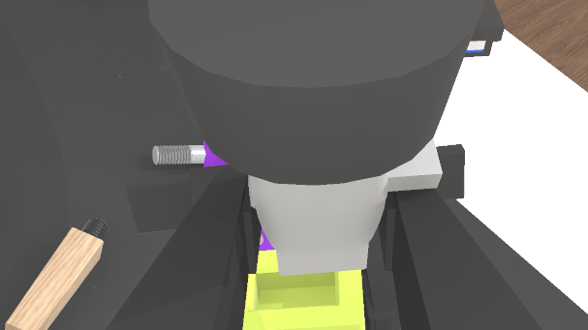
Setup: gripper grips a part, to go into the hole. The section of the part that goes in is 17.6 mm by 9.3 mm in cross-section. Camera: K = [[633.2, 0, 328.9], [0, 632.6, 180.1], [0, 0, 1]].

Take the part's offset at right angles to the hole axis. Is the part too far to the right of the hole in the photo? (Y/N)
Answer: Y
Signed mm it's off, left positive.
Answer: -6.9 mm
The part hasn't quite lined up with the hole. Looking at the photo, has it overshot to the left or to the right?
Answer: It has overshot to the right.
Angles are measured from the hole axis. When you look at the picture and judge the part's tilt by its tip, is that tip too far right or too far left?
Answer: The tip is too far left.
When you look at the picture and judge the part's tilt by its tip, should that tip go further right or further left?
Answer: The tip should go further right.
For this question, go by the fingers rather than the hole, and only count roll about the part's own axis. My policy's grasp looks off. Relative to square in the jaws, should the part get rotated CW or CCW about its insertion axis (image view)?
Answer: CW
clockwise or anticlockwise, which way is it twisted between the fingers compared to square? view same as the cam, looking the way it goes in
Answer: anticlockwise
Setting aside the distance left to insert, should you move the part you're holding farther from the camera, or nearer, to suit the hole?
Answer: Farther
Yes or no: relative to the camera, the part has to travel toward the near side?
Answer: No
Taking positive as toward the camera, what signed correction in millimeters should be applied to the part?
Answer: -2.5 mm
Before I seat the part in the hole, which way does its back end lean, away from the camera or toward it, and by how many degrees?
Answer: Toward the camera, by 9 degrees.
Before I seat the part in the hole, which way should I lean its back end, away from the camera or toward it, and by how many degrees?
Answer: Away from the camera, by 9 degrees.
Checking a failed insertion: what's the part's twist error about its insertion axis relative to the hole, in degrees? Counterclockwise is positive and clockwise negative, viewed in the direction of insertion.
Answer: 4°
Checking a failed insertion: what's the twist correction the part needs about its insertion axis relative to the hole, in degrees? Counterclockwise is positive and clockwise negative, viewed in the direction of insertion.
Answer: -4°
